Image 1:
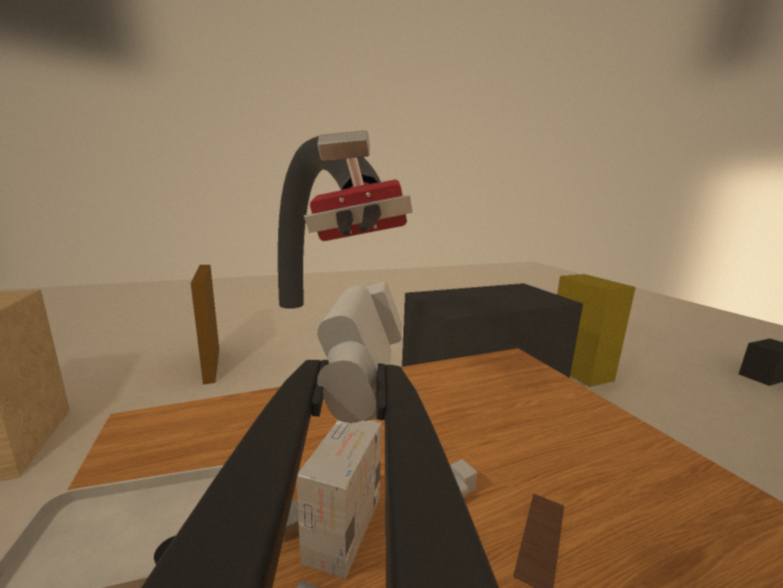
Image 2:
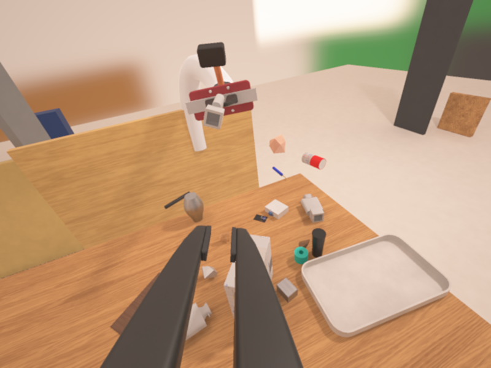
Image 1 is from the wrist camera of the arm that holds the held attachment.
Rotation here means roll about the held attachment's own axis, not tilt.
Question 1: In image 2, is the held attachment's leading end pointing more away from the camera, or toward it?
Toward
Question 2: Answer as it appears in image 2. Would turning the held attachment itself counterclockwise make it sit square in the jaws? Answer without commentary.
Yes
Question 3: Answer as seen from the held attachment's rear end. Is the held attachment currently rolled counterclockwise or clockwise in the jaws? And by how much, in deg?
Counterclockwise, 25°
